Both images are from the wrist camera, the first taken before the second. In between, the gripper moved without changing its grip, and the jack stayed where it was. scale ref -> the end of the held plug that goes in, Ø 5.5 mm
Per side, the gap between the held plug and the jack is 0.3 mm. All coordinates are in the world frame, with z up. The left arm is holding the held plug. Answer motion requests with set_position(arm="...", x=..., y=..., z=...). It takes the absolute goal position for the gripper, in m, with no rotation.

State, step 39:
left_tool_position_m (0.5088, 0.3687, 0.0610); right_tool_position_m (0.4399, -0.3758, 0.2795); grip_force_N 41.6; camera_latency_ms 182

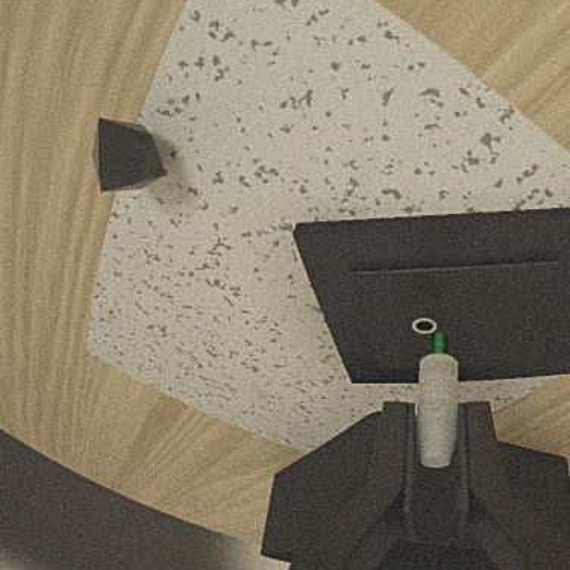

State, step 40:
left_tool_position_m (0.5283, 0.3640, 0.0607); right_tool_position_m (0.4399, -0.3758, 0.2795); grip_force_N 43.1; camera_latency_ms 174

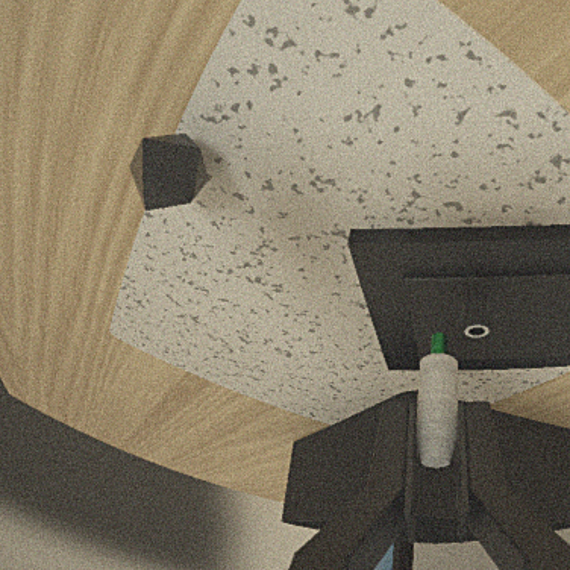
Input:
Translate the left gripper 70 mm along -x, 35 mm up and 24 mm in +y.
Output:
set_position(arm="left", x=0.4583, y=0.3880, z=0.0957)
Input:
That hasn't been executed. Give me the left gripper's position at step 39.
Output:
(0.5088, 0.3687, 0.0610)
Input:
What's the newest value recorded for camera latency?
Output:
174 ms
